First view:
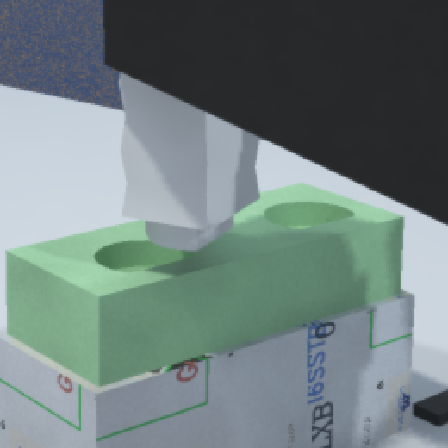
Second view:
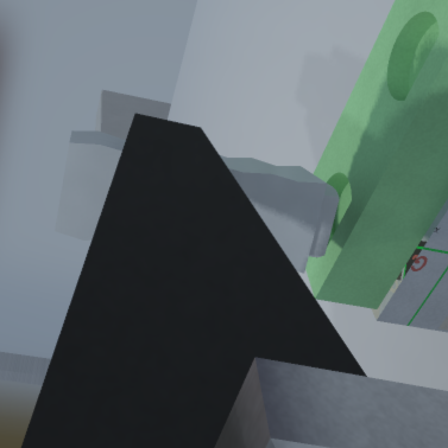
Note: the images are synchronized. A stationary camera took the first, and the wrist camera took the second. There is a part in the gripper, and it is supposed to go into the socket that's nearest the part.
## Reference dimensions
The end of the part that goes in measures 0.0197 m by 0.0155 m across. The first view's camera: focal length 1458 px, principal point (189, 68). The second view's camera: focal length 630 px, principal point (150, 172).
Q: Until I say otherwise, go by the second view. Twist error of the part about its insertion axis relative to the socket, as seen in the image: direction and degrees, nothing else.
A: counterclockwise 23°
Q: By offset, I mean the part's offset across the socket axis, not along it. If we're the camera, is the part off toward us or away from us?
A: toward us
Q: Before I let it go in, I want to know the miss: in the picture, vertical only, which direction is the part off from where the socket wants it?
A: Down
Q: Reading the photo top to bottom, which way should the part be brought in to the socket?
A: Toward the top
